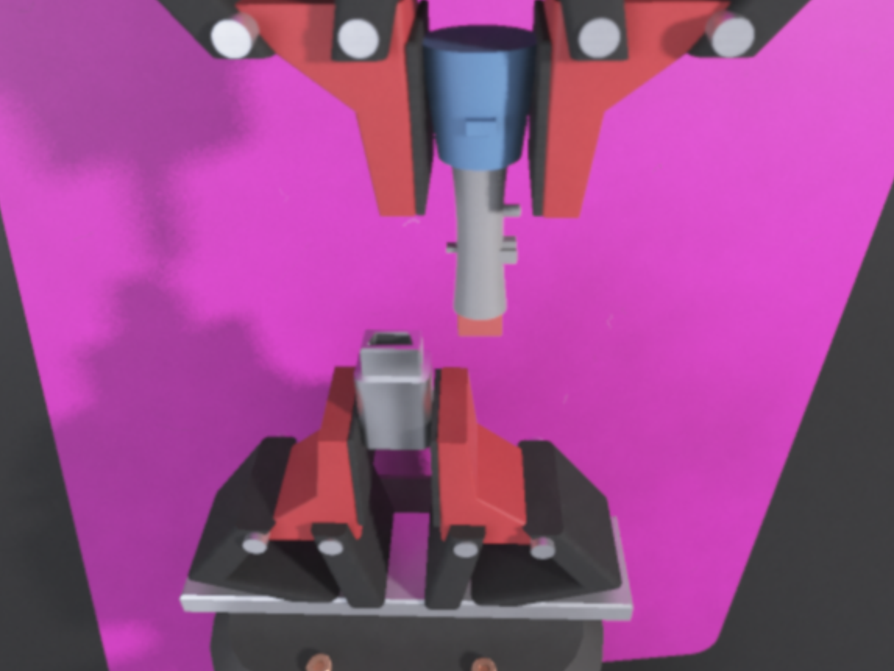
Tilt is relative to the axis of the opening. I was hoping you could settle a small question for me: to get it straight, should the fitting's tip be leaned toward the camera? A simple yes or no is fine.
No
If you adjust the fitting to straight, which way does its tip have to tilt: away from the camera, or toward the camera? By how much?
Away from the camera, 5 degrees
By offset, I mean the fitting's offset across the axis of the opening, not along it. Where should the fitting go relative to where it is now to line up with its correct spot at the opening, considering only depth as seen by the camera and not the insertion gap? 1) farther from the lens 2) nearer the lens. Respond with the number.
1
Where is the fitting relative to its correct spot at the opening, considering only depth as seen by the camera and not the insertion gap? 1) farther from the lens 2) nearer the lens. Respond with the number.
2
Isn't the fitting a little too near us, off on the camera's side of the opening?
Yes
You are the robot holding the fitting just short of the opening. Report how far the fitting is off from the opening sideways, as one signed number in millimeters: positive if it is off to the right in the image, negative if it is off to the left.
+15.1 mm
